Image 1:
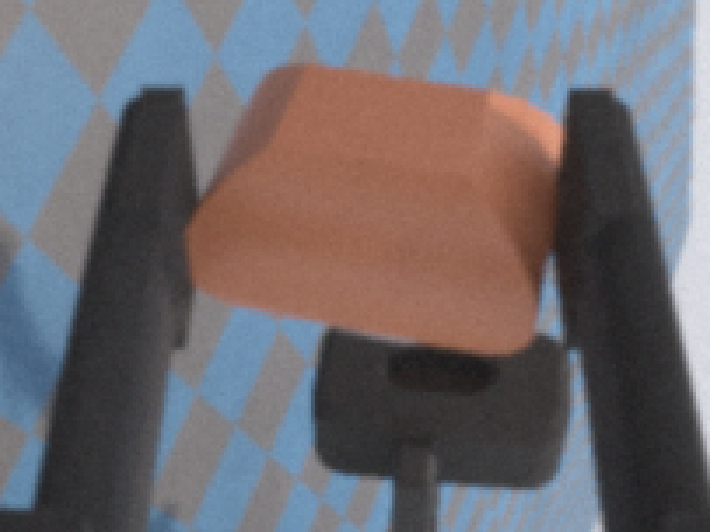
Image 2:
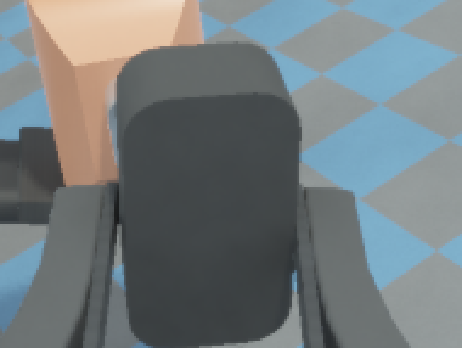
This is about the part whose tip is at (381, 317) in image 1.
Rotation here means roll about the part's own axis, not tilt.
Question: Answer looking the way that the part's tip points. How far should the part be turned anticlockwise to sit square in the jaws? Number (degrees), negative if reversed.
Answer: +13.1
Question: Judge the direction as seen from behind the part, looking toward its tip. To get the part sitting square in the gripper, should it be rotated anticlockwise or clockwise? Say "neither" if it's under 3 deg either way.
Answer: Anticlockwise
